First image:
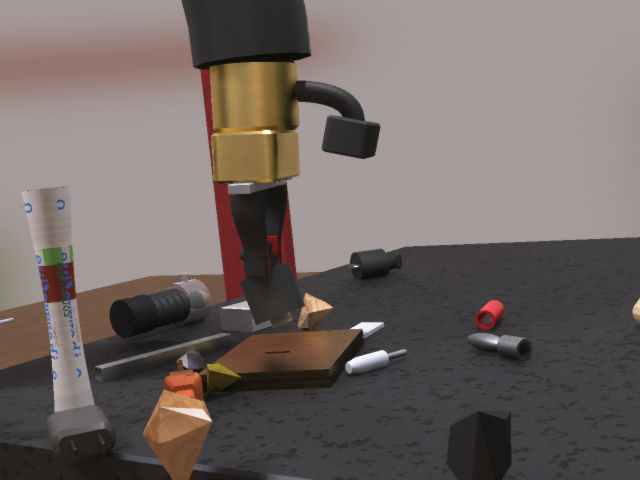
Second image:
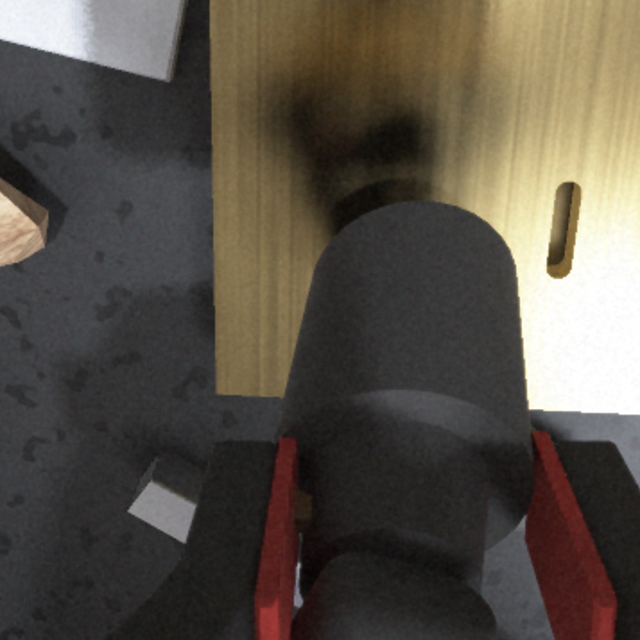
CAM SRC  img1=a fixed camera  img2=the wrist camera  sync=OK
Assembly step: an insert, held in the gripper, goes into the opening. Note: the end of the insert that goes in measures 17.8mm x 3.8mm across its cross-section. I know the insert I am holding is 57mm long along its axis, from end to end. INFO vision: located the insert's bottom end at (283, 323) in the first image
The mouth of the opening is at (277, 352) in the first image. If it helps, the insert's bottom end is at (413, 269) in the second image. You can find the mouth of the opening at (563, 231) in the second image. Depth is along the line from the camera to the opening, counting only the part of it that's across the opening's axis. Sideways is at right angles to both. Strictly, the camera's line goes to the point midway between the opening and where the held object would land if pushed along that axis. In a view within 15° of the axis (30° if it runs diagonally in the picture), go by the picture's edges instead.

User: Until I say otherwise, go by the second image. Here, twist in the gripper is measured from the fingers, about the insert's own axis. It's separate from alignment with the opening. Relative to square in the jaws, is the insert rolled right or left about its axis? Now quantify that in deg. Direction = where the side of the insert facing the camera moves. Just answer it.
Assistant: right, 17°
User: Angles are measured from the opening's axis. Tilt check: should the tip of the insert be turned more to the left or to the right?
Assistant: left
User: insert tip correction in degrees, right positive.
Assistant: -11
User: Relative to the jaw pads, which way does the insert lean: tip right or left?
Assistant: right
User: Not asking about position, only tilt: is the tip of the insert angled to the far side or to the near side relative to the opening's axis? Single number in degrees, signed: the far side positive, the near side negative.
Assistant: -14
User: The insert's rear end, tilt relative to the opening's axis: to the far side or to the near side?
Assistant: far side
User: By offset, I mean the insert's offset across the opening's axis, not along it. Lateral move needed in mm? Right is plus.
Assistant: 25.4 mm
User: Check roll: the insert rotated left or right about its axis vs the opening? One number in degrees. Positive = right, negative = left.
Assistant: 16
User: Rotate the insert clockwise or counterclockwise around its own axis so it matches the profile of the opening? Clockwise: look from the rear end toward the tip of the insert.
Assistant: counterclockwise
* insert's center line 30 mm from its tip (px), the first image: (267, 282)
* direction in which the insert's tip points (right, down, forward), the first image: [0.36, 0.93, -0.07]
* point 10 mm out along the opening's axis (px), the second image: (579, 256)
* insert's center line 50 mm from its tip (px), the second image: (385, 612)
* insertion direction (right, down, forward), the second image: [0.02, -0.29, 0.96]
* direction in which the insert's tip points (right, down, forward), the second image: [0.12, -0.55, 0.83]
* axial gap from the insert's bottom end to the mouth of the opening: 13.3 mm
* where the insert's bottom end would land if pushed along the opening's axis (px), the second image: (408, 234)
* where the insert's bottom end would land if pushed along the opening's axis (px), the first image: (285, 343)
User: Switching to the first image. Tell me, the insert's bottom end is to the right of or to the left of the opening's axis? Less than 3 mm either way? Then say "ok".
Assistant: right
